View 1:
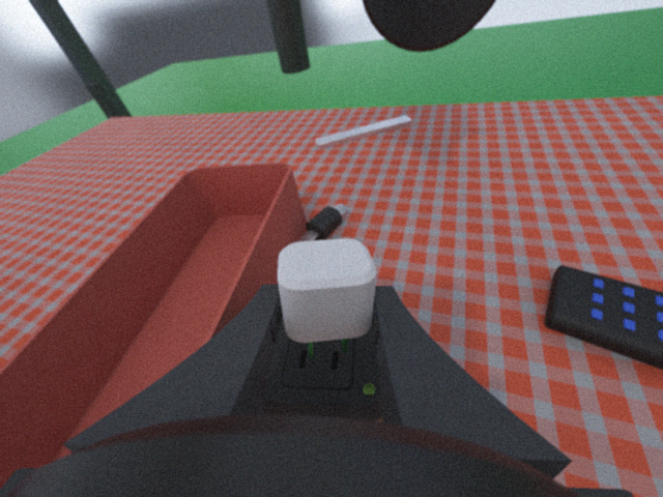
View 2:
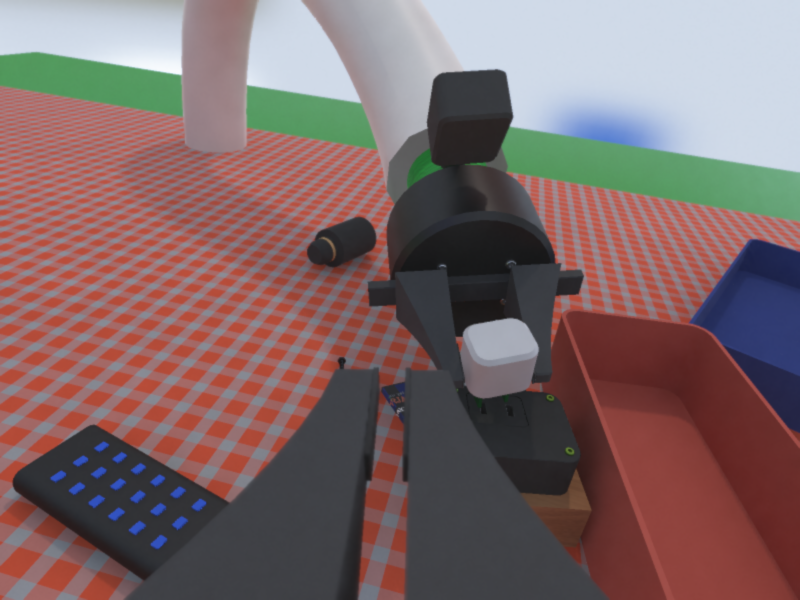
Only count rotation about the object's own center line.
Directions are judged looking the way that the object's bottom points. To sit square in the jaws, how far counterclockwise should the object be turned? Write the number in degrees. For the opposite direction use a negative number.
-9
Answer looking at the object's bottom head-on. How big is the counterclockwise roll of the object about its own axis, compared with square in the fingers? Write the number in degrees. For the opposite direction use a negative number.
-9
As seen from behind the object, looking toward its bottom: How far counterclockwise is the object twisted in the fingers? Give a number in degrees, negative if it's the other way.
+9
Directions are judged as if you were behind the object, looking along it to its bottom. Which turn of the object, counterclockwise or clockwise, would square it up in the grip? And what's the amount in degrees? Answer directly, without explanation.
Clockwise, 9°
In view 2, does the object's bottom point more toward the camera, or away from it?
Away
